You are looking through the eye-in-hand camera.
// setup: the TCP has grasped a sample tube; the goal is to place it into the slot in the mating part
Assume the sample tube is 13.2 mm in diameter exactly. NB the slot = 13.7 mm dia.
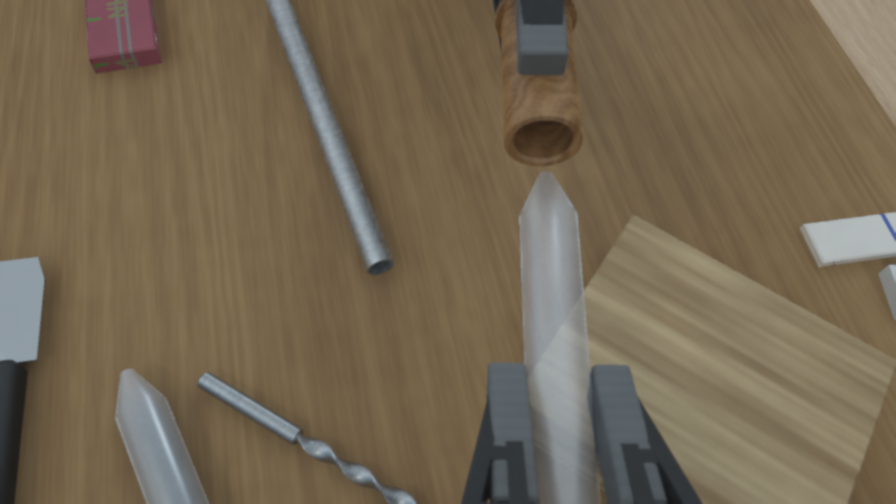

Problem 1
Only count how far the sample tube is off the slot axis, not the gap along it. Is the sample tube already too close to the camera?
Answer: No

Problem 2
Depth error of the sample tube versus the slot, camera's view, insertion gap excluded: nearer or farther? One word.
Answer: farther
